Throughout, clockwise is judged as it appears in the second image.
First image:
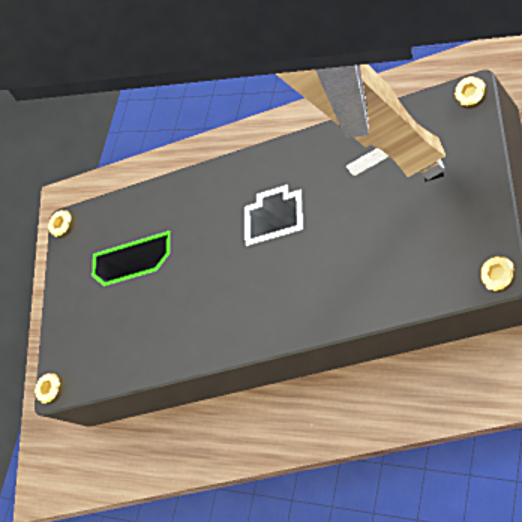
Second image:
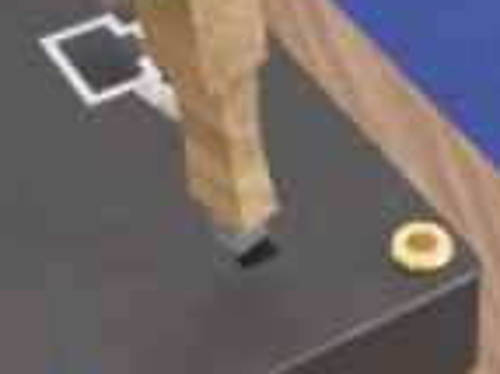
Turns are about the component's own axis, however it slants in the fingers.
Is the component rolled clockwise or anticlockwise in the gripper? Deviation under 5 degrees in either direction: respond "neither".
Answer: Anticlockwise
